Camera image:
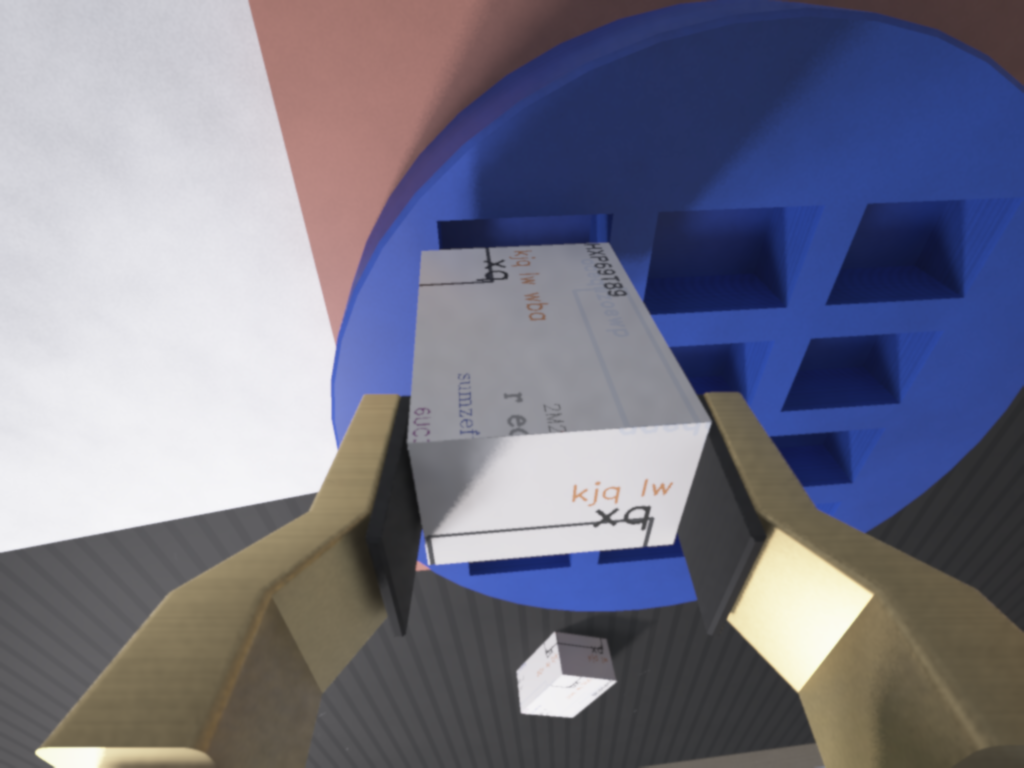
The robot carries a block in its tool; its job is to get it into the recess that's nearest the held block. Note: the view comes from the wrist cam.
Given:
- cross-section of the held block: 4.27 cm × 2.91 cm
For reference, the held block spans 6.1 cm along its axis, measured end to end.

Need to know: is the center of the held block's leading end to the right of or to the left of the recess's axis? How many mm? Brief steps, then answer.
Leading end at [516, 303], recess at [525, 273]
Gap along the axis ≈ 12.5 mm
Pushed straight in, it lands at [511, 279]
Its miss has a component of 15.2 px to the left
Scale that way ≈ 3.83 px/mm
Offset = 15.2 / 3.83 = 4.0 mm
So: Left, 4.0 mm
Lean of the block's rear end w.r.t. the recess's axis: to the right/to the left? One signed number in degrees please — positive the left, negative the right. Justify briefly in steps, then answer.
Leading end at [516, 303]
50 mm back along its center line: [546, 448]
If it were straight, that would be at [546, 448]
The difference has a component of 0.0 px to the left
At about 5.81 px/mm, that's 0.0 / 5.81 = 0.0 mm
Its rear end leans asin(0.0 / 50) = 0° that way
So: 0
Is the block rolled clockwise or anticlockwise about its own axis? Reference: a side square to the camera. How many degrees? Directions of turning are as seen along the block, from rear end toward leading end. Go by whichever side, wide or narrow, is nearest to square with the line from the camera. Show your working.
Across its leading end, its midline runs from [428, 307] to [601, 298]
Square to the camera, that would run from [431, 321] to [602, 284]
So it's rolled about 11° clockwise
So: Clockwise, 11°
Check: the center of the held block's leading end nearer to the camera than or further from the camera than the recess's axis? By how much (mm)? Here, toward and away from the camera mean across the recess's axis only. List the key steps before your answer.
Leading end at [516, 303], recess at [525, 273]
Gap along the axis ≈ 12.5 mm
Pushed straight in, it lands at [511, 279]
Its miss has a component of 2.4 px further from the camera
Scale that way ≈ 3.45 px/mm
Offset = 2.4 / 3.45 = 0.7 mm
So: Further, 0.7 mm
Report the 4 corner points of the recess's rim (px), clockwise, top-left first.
[436, 220], [613, 213], [601, 317], [446, 326]
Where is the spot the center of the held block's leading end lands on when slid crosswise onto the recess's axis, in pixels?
[531, 296]
